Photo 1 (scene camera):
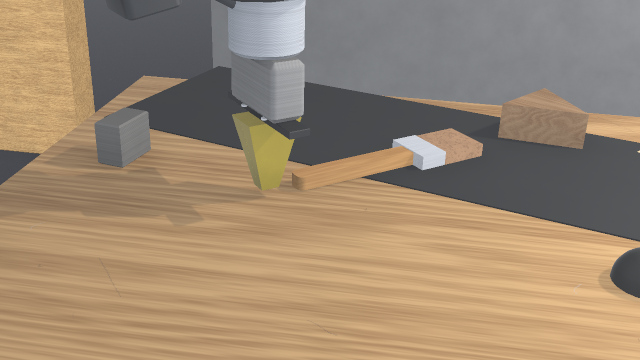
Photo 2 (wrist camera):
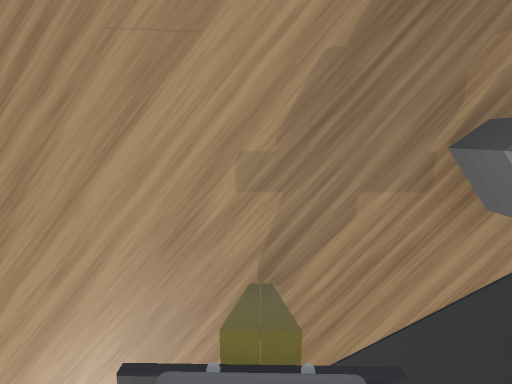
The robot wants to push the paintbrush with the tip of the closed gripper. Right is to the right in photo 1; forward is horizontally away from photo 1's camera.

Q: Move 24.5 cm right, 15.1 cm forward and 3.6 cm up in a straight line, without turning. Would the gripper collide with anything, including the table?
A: Yes.
